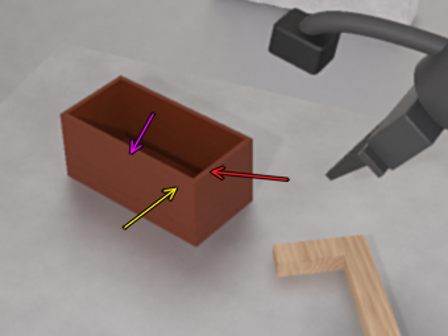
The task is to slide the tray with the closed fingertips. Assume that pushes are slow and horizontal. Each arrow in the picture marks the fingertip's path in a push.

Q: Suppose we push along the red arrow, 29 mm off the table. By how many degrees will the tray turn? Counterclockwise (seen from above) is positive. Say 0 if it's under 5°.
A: 0
